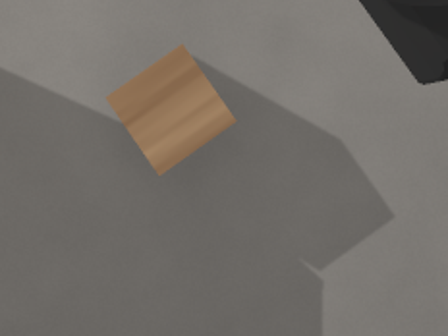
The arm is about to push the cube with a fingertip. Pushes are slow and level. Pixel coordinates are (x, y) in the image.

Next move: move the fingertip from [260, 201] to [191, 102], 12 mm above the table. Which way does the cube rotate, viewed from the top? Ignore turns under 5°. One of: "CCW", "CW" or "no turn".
CCW
